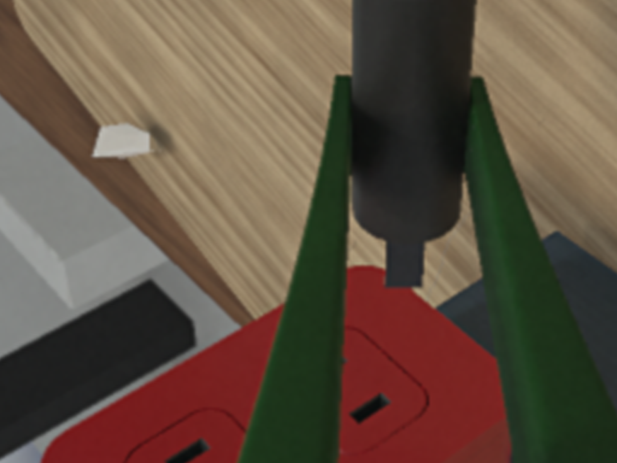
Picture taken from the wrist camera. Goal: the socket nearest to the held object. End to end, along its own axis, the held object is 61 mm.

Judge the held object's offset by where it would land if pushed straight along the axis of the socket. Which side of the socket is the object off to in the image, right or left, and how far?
Right, 9.5 mm
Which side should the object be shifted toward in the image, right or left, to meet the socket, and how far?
Left, 9.5 mm
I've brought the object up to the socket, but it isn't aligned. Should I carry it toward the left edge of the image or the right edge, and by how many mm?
The left edge, 9.5 mm
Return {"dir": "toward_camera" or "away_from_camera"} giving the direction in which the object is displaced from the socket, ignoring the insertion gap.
{"dir": "away_from_camera"}
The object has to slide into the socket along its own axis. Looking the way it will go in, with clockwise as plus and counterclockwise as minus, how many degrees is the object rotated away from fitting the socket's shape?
+40.4°
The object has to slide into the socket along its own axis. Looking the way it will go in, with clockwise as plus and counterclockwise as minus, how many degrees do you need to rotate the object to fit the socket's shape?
-40.4°
